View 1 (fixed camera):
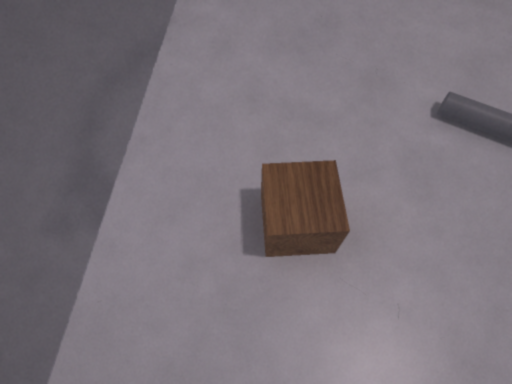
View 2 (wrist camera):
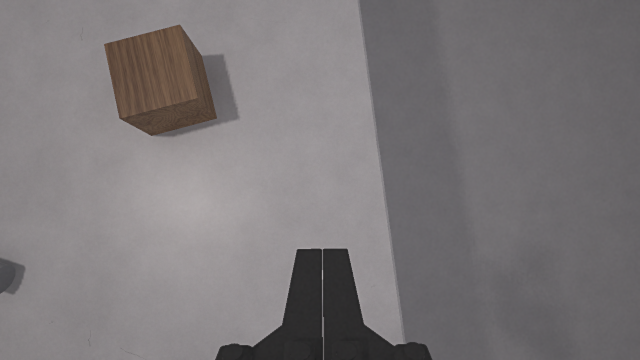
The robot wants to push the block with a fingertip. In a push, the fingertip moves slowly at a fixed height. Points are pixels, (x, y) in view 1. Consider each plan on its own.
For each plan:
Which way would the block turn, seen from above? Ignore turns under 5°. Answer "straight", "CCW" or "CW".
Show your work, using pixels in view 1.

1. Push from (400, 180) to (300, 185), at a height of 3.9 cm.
Center of mass: (299, 209)
Looking along the push, its line passes 1.1 cm right of the center of mass.
Pushing on the right turns it counterclockwise.
Answer: CCW

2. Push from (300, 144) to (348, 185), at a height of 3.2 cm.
Center of mass: (299, 209)
Looking along the push, its line passes 3.7 cm left of the center of mass.
Pushing on the left turns it clockwise.
Answer: CW
